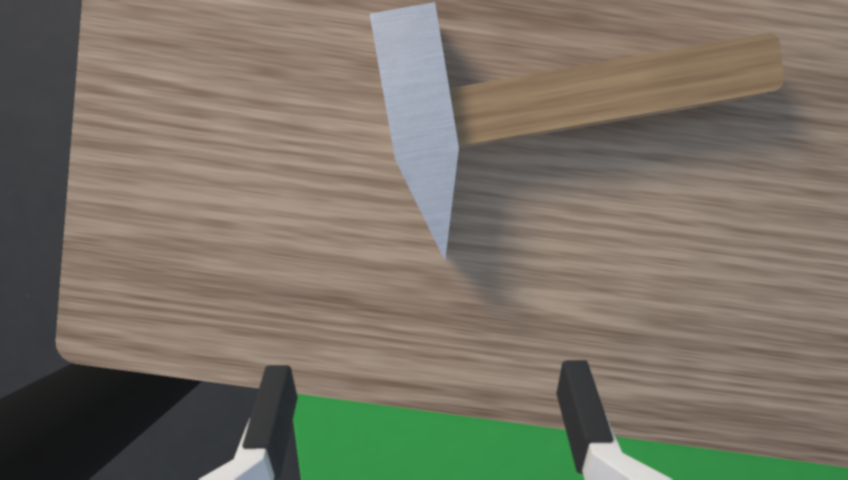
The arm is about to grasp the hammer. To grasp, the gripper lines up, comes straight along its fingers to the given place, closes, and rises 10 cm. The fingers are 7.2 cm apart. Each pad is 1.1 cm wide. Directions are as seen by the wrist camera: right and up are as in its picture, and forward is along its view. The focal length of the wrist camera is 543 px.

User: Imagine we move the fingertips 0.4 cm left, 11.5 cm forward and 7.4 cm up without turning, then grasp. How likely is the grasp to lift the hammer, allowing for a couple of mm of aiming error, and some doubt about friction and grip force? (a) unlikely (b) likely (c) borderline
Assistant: c

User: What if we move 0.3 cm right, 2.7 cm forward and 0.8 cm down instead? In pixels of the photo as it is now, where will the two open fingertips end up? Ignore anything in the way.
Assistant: [325, 384] and [548, 381]

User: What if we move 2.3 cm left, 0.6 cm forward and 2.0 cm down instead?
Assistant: [219, 446] and [471, 442]

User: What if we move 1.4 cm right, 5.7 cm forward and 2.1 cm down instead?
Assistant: [367, 397] and [558, 394]

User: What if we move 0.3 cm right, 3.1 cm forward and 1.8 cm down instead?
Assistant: [325, 410] and [543, 406]
